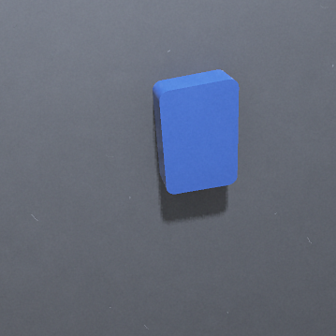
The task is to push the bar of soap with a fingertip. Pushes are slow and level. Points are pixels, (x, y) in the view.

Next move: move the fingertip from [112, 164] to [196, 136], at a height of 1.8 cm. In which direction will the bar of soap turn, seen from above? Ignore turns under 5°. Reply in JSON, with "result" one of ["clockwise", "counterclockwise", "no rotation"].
{"result": "no rotation"}
